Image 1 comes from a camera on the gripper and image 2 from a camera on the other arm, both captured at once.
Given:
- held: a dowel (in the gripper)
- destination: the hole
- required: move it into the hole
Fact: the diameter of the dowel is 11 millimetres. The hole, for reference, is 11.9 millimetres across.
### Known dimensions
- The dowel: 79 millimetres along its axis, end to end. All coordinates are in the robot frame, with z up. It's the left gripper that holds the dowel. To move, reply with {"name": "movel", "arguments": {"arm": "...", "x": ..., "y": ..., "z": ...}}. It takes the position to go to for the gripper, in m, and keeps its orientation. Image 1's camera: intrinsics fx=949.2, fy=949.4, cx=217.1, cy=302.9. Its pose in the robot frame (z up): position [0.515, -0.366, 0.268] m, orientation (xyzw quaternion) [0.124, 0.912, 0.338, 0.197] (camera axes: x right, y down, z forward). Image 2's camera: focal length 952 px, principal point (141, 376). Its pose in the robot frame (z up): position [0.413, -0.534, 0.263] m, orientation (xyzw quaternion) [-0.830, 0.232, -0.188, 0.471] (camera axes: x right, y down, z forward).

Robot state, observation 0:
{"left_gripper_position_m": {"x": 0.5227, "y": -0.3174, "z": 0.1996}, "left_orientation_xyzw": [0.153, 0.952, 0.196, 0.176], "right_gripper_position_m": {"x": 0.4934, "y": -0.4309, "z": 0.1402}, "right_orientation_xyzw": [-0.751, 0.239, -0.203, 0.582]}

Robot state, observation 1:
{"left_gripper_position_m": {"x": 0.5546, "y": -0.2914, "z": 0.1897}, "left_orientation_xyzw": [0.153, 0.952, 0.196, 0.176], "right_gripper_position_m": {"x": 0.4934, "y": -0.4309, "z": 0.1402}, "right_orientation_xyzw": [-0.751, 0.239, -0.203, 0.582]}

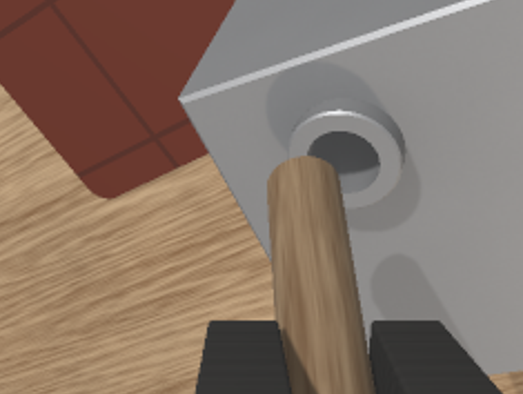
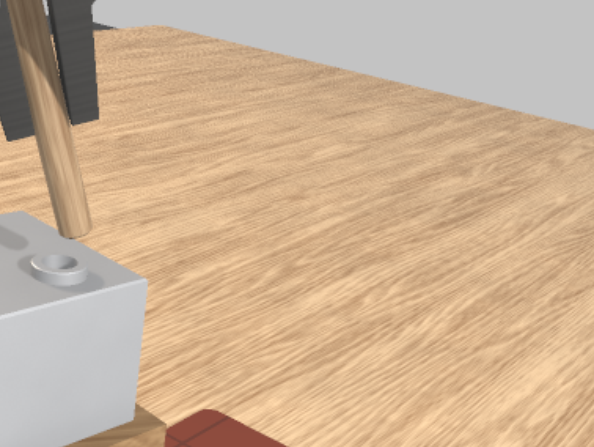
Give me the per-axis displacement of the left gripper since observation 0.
{"x": 0.0319, "y": 0.0260, "z": -0.0099}
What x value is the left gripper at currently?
0.5546 m
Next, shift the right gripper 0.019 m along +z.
{"name": "movel", "arguments": {"arm": "right", "x": 0.4934, "y": -0.4309, "z": 0.1592}}
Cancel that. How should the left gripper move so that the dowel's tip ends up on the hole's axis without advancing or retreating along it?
{"name": "movel", "arguments": {"arm": "left", "x": 0.5519, "y": -0.2868, "z": 0.1897}}
